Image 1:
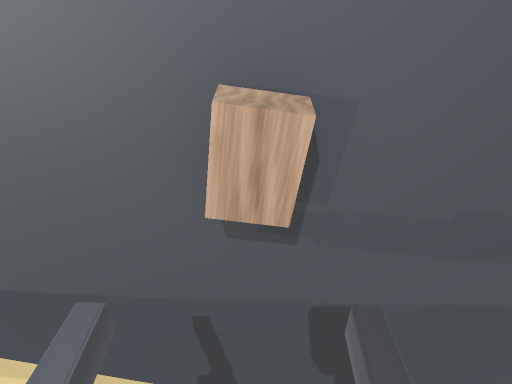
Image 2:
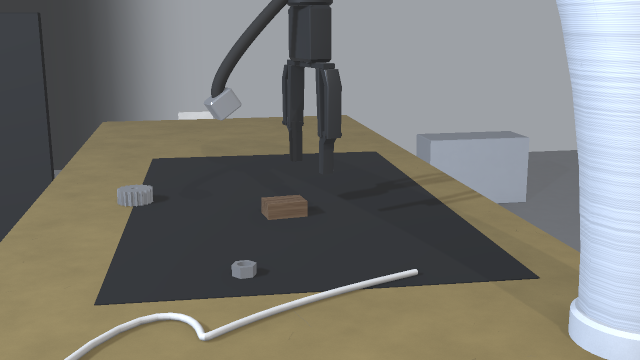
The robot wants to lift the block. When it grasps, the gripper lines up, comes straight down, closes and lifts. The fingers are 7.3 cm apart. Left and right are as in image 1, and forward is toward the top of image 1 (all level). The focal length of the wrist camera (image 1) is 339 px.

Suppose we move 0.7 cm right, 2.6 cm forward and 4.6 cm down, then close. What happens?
It's held firmly, and lifts cleanly.

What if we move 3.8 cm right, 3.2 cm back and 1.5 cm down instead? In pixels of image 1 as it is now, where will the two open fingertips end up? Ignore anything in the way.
(238, 336) and (424, 339)

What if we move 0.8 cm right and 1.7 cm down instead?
(152, 275) and (361, 278)
